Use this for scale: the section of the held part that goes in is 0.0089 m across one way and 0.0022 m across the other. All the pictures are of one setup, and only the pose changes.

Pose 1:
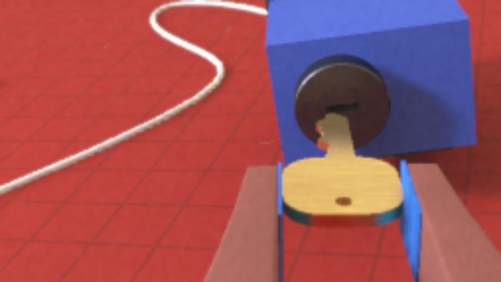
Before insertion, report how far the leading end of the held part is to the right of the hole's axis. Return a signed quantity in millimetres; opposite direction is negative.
-3.7

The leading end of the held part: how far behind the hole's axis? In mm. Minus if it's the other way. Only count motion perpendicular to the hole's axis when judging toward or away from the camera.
-1.9

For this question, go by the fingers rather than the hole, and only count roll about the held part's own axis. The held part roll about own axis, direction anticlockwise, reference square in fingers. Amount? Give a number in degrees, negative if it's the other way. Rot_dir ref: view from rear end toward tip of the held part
0

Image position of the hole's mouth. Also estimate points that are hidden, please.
(342, 108)

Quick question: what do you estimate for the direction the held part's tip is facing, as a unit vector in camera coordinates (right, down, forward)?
[0.00, -0.34, 0.94]

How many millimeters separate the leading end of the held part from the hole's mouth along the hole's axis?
8.9 mm

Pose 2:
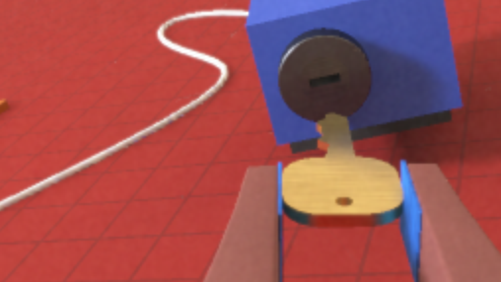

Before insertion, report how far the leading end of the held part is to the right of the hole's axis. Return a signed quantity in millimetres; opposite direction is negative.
0.4

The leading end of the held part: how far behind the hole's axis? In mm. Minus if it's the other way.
4.8

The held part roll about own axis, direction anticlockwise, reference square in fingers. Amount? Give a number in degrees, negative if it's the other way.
0

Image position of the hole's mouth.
(324, 80)

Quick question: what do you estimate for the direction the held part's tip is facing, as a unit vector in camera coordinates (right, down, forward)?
[0.00, -0.34, 0.94]

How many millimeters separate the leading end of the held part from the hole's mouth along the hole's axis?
16.5 mm

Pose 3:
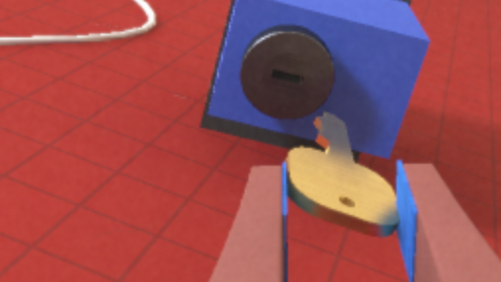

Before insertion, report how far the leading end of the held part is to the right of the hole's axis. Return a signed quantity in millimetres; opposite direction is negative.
10.6

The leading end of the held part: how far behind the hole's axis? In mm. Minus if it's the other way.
7.1

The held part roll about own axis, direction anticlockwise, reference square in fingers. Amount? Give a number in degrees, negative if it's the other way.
-23

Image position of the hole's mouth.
(287, 76)

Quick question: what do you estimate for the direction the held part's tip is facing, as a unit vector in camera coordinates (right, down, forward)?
[-0.01, -0.34, 0.94]

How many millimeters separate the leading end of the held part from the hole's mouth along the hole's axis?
15.8 mm

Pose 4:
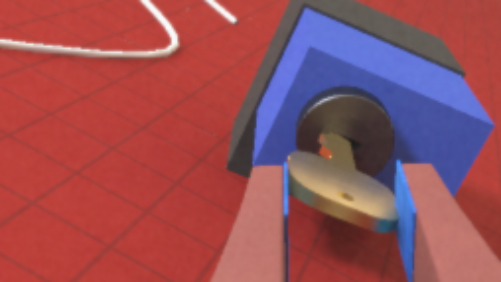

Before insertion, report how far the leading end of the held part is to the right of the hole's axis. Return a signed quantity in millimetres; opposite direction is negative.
-3.3

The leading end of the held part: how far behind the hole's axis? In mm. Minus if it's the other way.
-2.3

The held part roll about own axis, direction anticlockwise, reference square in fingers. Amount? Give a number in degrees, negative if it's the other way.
-23

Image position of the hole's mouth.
(345, 141)

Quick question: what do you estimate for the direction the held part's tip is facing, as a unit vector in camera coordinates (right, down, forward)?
[0.02, -0.21, 0.98]

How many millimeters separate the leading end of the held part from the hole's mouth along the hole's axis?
0.3 mm

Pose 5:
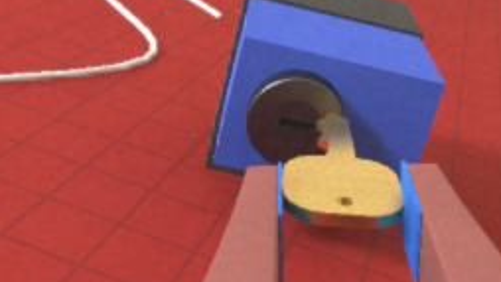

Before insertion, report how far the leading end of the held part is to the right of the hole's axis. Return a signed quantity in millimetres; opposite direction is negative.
9.9

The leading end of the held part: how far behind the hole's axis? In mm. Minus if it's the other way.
-1.6

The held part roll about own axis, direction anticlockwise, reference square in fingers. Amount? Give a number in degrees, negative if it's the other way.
-6

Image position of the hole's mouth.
(295, 125)

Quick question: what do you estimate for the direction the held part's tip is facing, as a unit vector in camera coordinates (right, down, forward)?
[0.01, -0.34, 0.94]

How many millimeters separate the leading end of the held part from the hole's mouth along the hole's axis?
0.5 mm
